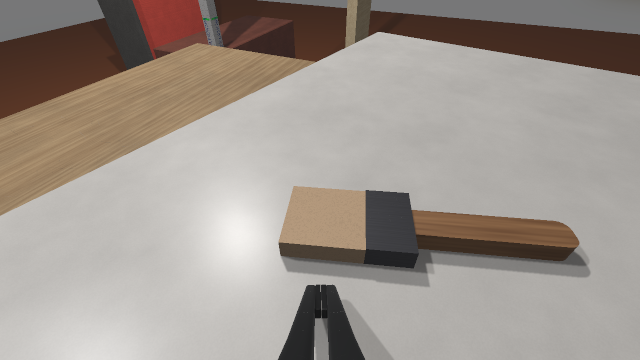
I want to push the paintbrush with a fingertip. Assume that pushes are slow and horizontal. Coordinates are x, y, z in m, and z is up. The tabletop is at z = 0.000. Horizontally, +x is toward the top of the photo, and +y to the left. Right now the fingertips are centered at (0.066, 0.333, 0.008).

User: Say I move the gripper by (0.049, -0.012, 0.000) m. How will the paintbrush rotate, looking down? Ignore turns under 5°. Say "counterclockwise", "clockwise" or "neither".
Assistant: clockwise

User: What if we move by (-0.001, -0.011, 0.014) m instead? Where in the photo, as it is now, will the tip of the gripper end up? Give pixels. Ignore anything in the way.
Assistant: (346, 274)
